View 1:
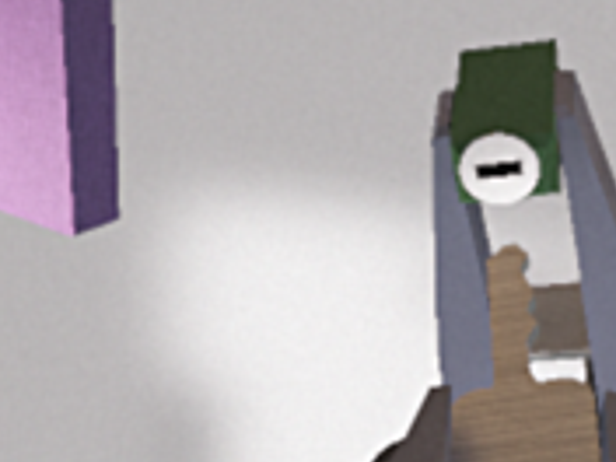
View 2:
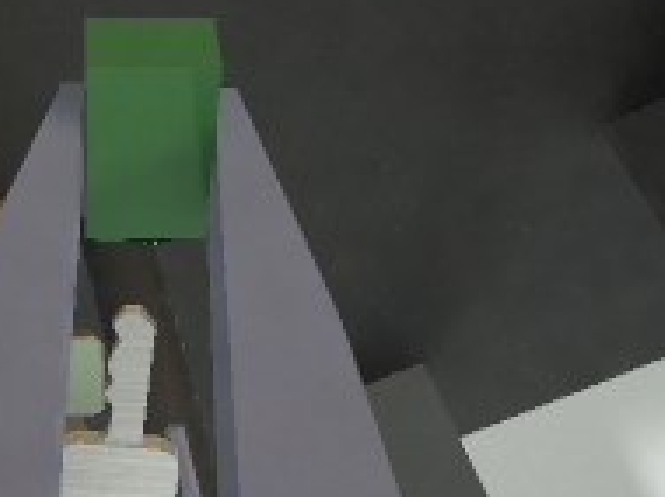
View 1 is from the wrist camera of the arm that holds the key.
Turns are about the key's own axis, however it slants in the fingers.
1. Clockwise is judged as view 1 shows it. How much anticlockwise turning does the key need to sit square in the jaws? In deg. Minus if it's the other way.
-12
